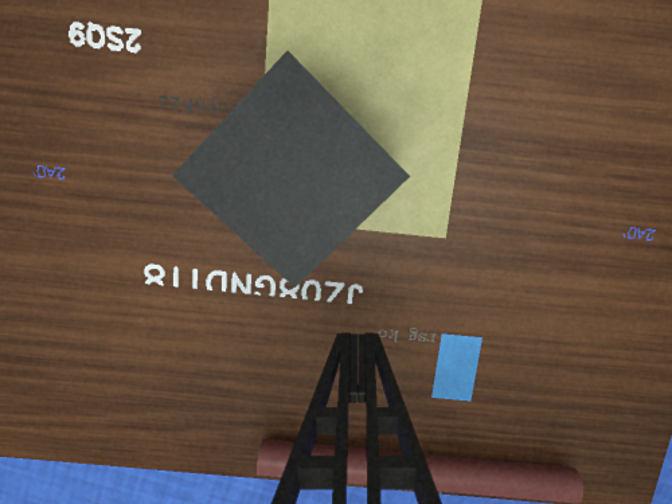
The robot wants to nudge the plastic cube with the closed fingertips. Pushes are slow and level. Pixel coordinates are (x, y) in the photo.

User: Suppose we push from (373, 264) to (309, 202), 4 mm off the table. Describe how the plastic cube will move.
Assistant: It slides, and turns clockwise by about 20° (seen from above).
